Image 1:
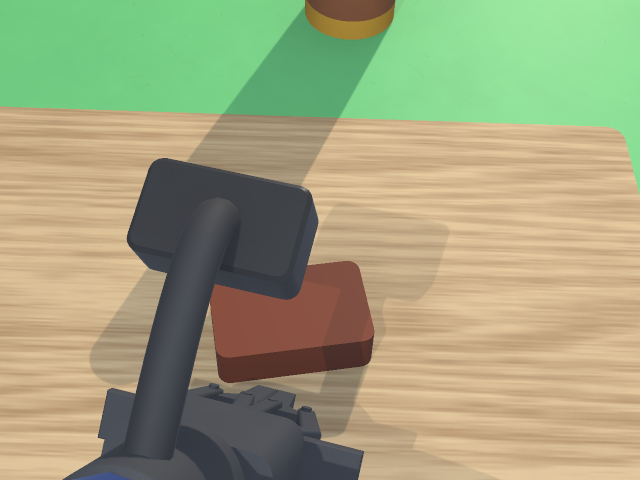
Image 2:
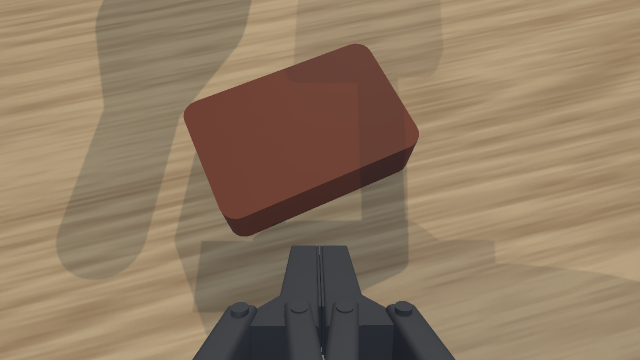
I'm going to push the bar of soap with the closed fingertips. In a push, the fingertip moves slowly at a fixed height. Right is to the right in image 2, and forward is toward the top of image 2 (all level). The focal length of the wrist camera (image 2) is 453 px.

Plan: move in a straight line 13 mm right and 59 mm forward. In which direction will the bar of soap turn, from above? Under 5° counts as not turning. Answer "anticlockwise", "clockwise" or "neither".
anticlockwise

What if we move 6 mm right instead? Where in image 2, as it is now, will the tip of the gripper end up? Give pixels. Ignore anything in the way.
(335, 266)

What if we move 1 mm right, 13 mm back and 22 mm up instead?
(325, 294)
